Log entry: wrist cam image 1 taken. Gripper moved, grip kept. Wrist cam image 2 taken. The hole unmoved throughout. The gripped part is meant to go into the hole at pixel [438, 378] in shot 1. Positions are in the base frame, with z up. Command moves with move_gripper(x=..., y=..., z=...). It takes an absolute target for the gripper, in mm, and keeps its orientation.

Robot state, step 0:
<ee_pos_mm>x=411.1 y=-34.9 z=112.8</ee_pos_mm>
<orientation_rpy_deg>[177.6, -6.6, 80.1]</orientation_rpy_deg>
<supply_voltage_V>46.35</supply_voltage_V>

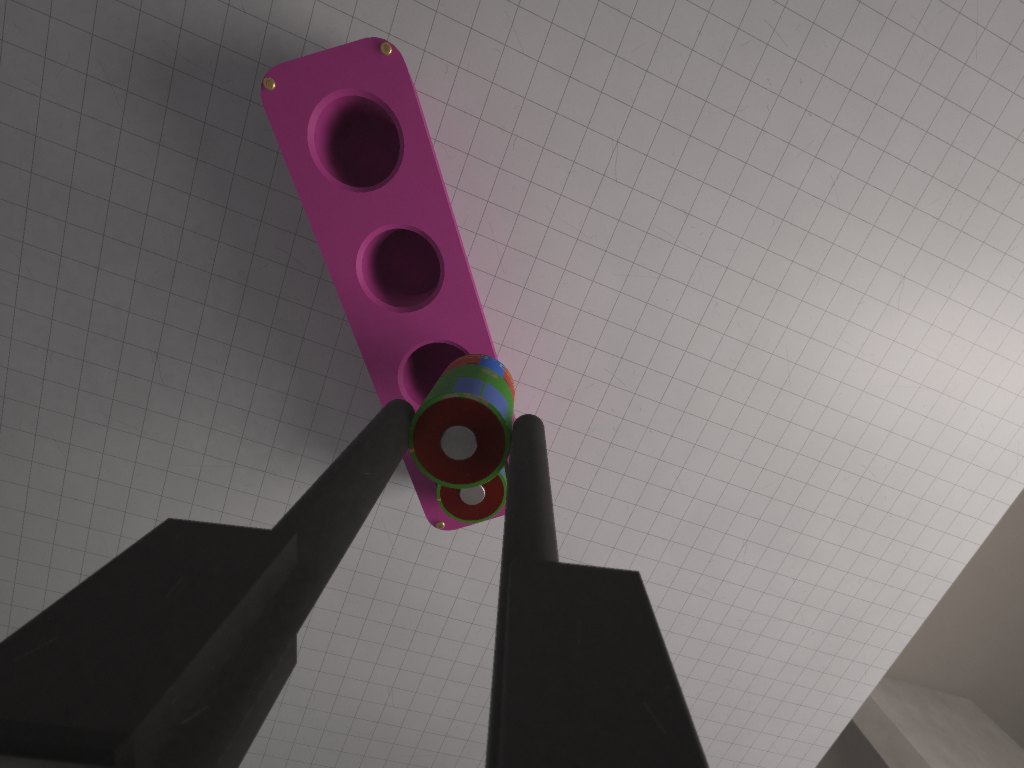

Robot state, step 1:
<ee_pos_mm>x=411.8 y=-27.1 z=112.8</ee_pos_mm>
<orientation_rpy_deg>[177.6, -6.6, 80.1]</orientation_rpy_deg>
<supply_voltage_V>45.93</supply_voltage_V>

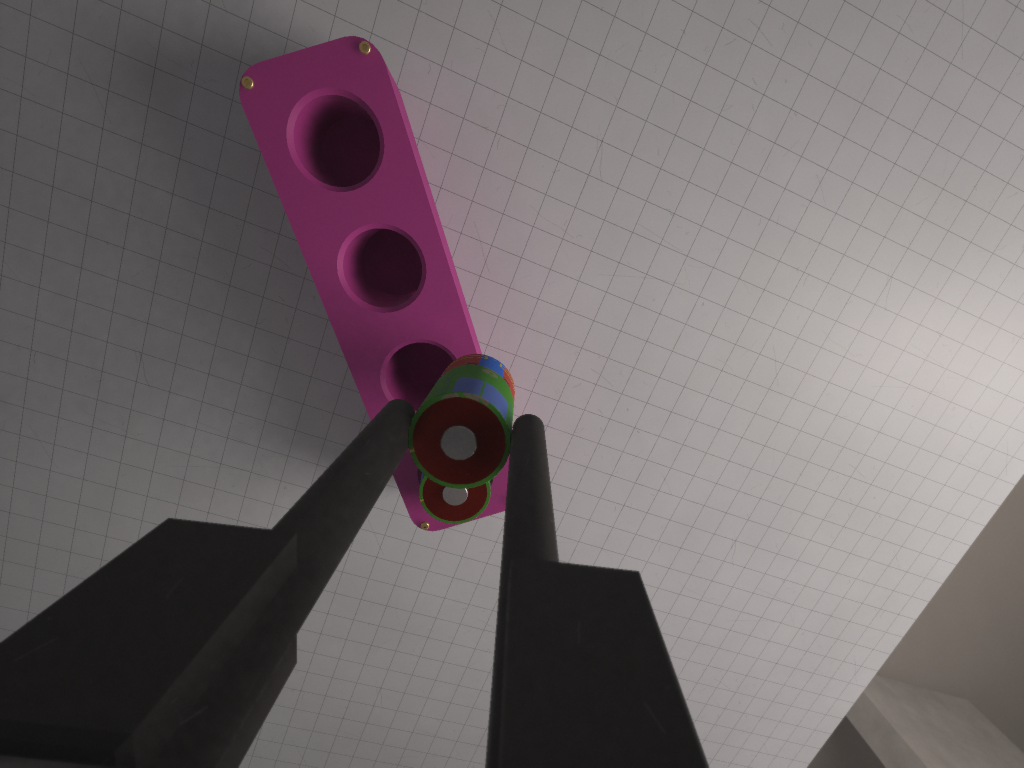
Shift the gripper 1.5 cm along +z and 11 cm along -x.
move_gripper(x=301.8, y=-27.1, z=127.8)
